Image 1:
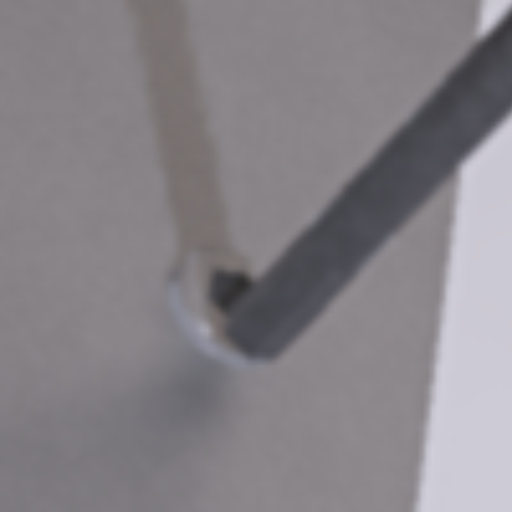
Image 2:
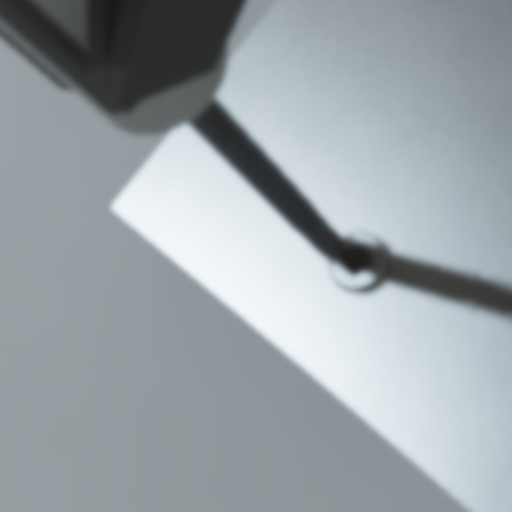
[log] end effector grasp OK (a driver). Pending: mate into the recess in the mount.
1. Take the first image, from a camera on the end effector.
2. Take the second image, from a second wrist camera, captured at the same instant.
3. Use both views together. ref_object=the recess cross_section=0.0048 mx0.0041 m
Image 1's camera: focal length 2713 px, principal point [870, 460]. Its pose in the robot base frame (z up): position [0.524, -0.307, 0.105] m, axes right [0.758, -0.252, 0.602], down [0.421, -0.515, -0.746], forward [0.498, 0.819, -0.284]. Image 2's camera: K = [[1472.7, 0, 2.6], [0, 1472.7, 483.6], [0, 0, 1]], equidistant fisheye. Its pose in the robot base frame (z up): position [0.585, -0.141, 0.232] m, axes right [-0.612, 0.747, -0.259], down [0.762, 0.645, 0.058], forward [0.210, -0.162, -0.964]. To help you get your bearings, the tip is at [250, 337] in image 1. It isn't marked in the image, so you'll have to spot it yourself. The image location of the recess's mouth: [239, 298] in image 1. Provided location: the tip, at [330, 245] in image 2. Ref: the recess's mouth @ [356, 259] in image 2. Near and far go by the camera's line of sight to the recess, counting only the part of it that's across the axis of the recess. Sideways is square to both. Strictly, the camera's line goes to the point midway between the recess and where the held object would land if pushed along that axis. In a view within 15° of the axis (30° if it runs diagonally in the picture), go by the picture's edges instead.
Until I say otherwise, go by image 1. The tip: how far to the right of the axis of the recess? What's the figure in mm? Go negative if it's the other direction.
2.1

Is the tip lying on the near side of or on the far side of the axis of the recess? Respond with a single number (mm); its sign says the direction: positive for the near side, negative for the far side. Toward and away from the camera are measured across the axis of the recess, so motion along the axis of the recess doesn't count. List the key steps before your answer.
Image 1: tip at [250, 337], recess at [239, 298]
Image 2: tip at [330, 245], recess at [356, 259]
Let g be the gap along the axis, d the offset away from image 1's camera, and s the offset to the right in image 1
s ≈ 2.1 mm
In image 1 it looks -1.3 mm out along the axis: 0.74 g + 0.67 d - 0.01 s = -1.3
In image 2 it looks 3.7 mm out along the axis: 0.44 g - 0.86 d + 0.25 s = 3.7
Solving: g = 1.1 mm, d = -3.1 mm
Answer: 3.1

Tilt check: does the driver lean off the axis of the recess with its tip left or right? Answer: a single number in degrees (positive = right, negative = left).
1
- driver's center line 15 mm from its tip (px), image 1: [383, 196]
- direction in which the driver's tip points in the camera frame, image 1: [-0.64, 0.52, 0.57]
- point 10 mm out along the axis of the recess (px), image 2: [331, 233]
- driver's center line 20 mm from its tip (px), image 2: [277, 189]
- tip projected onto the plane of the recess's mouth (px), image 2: [332, 248]
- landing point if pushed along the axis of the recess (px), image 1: [241, 347]

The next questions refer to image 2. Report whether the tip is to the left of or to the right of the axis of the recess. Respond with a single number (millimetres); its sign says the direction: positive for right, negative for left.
-3.1
